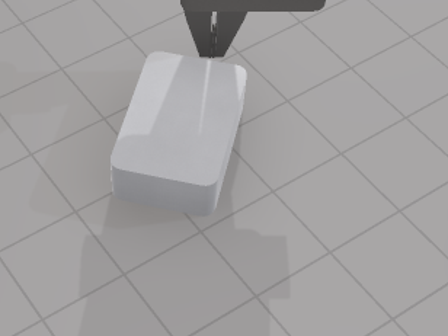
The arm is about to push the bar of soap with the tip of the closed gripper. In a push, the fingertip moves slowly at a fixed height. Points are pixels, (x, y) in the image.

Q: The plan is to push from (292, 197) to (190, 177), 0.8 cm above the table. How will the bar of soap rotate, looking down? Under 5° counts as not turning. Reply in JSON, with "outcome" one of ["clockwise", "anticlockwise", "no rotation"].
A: {"outcome": "clockwise"}
